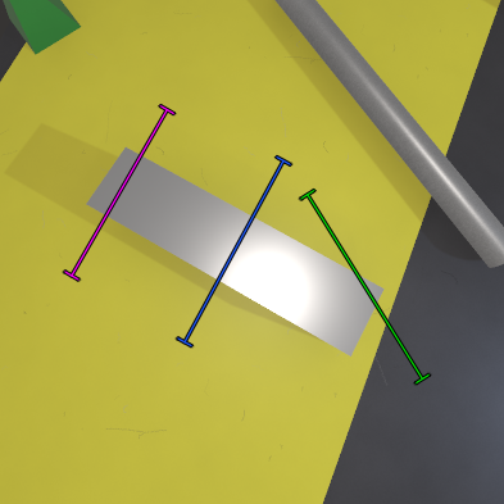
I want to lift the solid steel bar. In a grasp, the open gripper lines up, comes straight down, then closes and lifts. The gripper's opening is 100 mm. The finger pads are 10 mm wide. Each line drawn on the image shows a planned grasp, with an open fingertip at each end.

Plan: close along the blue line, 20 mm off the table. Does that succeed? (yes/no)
yes
